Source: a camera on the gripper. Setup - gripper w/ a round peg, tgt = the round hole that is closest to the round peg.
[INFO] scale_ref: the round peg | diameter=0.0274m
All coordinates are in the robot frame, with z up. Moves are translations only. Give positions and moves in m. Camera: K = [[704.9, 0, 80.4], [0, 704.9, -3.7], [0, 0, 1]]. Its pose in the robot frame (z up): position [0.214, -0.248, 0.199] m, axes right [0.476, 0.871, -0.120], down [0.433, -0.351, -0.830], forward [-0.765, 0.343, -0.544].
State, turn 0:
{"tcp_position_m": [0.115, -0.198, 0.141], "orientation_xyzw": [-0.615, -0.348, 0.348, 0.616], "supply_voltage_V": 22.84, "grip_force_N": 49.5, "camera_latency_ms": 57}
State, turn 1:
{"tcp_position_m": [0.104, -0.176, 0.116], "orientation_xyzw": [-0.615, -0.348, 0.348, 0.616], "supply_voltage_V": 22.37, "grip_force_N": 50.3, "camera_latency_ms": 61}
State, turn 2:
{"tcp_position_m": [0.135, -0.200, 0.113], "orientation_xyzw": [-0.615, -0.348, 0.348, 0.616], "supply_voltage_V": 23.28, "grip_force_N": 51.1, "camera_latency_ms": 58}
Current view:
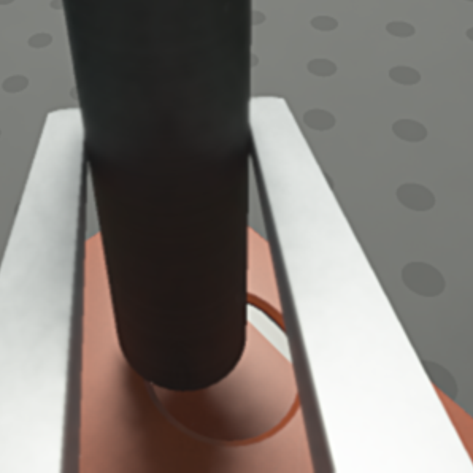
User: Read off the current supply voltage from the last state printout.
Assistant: 23.28 V
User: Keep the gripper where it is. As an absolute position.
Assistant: [0.135, -0.200, 0.113]
